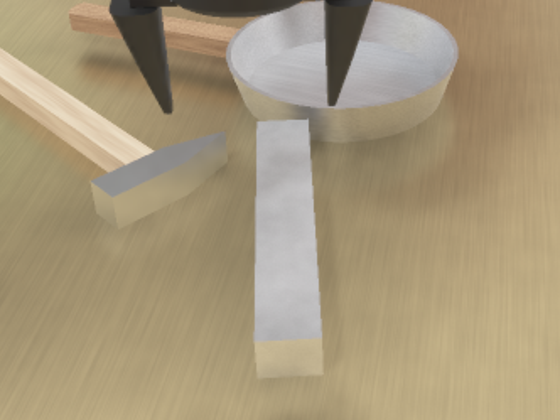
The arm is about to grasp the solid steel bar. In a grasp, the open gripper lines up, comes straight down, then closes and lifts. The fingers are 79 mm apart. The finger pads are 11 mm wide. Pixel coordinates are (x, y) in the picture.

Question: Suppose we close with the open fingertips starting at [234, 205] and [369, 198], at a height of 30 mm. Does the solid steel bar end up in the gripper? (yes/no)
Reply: no
